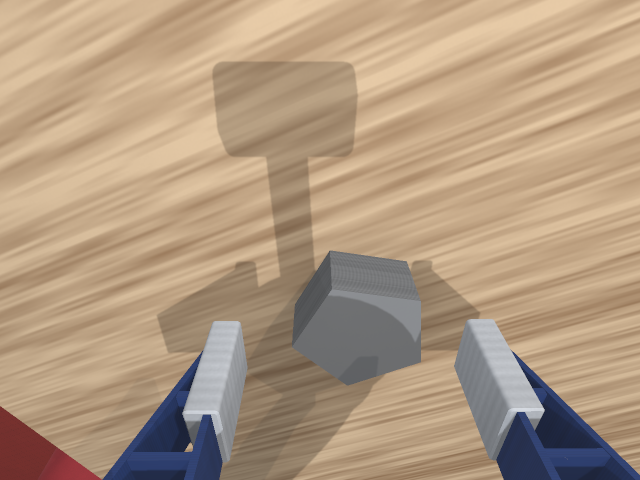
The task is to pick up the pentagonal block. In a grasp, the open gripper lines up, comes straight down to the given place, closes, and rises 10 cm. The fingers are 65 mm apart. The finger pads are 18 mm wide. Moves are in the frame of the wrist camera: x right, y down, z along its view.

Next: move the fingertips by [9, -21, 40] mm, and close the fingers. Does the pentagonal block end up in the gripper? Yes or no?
Yes
